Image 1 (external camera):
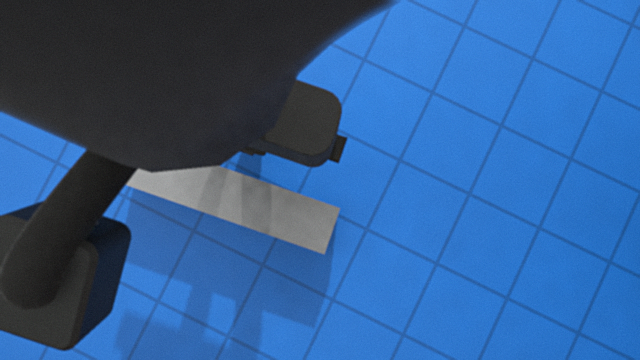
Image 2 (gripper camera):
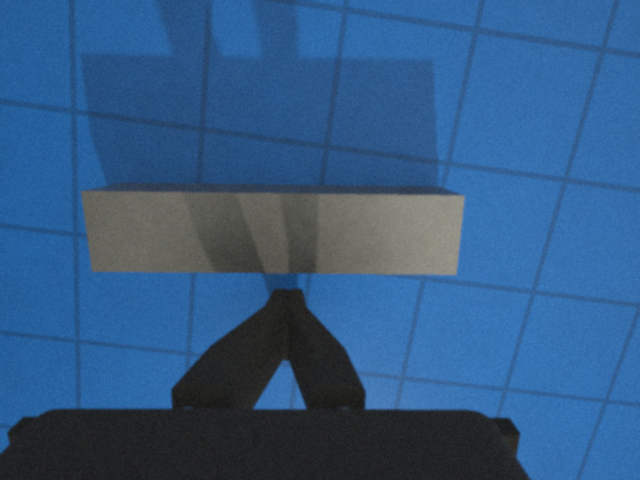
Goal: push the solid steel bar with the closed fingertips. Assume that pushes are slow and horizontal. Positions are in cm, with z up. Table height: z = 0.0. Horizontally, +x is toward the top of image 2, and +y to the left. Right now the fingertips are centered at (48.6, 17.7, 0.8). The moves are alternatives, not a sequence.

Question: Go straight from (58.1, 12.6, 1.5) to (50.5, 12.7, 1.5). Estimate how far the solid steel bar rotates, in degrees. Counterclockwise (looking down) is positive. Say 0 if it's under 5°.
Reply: -30

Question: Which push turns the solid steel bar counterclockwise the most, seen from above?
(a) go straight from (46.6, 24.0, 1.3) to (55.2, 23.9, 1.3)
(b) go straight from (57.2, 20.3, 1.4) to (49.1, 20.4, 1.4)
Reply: (b)

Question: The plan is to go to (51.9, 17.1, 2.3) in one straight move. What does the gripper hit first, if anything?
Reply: The solid steel bar

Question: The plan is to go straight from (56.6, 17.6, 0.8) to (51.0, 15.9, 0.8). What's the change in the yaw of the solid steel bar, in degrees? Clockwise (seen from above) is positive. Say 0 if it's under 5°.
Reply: 30

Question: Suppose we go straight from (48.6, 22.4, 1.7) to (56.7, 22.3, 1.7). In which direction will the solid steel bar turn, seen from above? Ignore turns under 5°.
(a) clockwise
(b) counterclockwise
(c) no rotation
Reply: a

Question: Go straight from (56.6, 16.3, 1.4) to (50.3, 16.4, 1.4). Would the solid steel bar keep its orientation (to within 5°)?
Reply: No.

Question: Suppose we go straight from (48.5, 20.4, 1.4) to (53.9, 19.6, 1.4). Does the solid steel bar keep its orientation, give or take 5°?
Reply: No.

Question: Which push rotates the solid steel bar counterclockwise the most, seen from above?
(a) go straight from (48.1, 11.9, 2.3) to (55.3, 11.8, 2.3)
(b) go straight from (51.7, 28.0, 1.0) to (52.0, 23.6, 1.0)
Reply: (a)

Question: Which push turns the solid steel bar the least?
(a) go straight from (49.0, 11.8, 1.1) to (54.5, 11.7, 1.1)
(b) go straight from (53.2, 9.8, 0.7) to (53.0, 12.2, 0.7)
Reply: (b)

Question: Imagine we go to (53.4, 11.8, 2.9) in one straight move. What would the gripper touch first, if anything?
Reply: The solid steel bar
